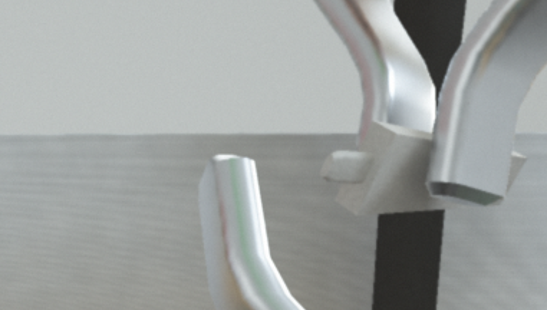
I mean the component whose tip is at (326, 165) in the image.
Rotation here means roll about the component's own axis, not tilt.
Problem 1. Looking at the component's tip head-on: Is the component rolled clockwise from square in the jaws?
Yes

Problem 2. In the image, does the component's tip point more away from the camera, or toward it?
Toward

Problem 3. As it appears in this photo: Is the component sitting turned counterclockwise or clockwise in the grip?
Clockwise
